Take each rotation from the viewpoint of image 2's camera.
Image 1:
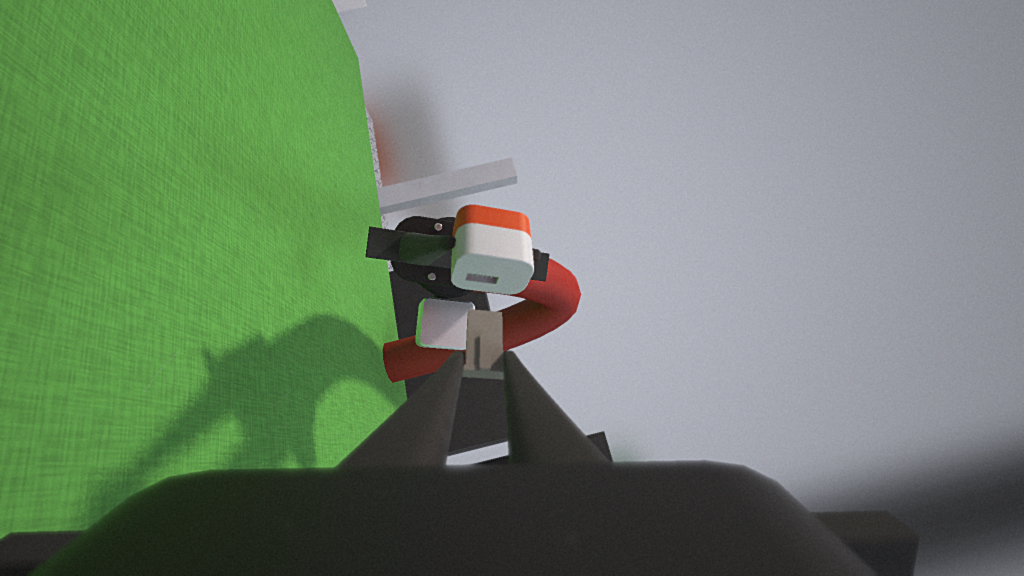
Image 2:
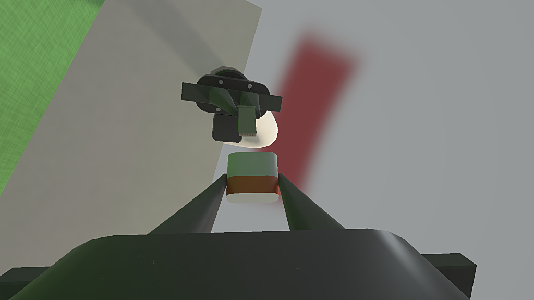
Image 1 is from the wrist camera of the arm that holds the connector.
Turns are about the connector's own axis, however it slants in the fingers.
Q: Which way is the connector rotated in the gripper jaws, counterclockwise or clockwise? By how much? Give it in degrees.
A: counterclockwise, 8.1 deg
